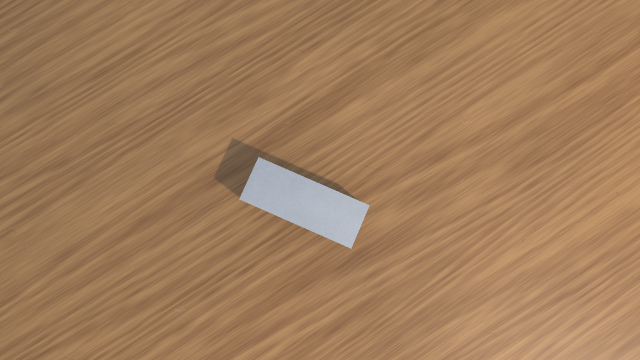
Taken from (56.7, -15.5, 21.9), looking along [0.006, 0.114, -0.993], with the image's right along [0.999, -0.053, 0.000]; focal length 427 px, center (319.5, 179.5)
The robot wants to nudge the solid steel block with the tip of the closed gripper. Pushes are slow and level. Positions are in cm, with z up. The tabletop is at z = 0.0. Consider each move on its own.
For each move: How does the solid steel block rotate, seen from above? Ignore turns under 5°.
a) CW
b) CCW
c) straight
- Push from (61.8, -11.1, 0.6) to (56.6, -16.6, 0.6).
a
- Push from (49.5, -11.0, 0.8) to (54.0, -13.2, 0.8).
c
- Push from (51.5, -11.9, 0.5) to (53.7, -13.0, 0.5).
c
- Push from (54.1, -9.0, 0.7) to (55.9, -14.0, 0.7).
b
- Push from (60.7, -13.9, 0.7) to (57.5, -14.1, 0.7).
a
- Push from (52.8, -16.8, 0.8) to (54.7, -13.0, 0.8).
a
